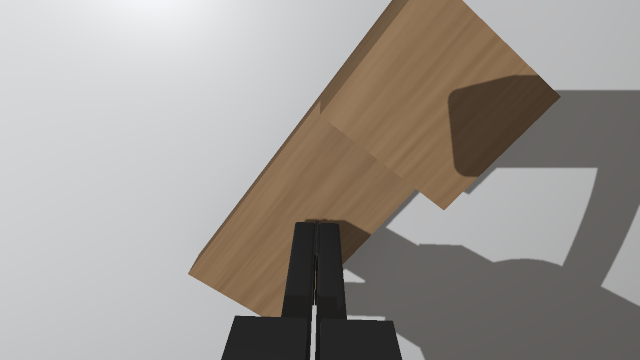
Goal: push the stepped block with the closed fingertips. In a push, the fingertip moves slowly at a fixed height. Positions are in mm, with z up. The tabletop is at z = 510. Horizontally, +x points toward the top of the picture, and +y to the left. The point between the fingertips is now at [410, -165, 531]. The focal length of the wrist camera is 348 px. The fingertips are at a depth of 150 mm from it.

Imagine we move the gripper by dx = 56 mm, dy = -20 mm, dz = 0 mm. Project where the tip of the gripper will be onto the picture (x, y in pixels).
[370, 116]

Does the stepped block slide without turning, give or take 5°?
Yes.
